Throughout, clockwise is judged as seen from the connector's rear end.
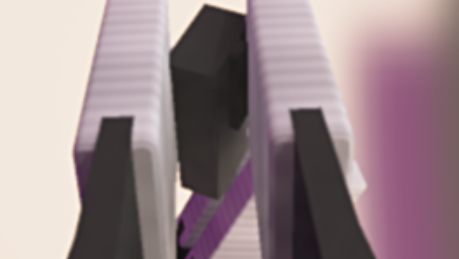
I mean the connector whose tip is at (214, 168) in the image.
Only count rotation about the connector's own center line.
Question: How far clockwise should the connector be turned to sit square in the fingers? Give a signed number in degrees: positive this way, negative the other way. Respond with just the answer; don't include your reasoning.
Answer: -26
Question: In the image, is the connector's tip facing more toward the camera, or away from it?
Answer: away
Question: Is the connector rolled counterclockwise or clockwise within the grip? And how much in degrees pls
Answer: 26° clockwise
